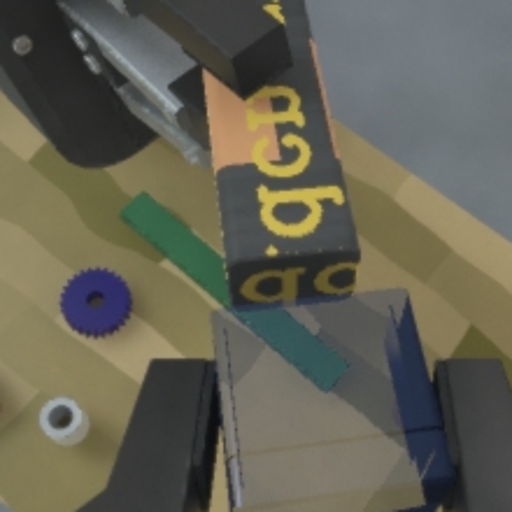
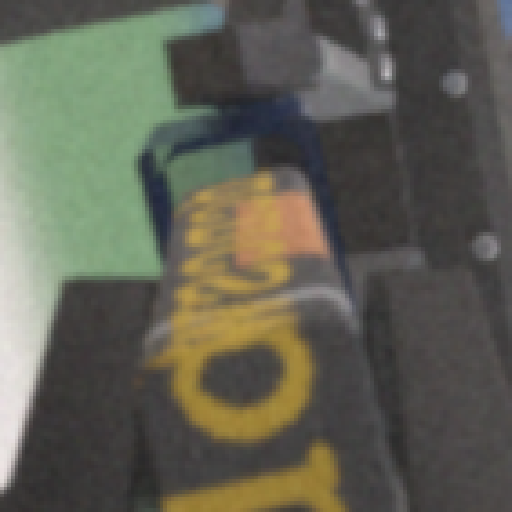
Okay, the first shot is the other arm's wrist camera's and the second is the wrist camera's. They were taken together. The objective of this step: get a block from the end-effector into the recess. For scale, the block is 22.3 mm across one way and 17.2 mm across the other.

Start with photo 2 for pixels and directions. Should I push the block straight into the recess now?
Yes. It's lined up and straight, so push it straight in.

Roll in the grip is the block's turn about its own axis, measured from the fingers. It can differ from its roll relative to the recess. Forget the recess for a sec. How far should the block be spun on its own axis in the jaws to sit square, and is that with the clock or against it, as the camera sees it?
12 degrees with the clock

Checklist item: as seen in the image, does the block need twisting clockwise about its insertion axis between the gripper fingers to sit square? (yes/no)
Yes

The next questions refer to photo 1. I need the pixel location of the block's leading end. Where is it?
(294, 282)

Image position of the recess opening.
(308, 337)

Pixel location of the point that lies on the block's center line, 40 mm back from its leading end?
(265, 109)

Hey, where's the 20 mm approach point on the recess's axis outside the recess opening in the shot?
(291, 237)

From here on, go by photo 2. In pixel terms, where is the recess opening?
(247, 237)

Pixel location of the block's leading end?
(256, 259)

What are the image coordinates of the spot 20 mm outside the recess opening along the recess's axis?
(248, 271)

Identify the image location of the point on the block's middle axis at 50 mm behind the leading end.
(267, 382)

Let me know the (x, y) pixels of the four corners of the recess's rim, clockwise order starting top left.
(149, 162), (301, 127), (343, 311), (194, 346)

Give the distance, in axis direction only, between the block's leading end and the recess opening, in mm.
10 mm

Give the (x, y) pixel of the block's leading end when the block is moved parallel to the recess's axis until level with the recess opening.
(255, 242)

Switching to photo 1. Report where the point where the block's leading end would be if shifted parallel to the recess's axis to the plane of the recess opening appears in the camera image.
(302, 335)
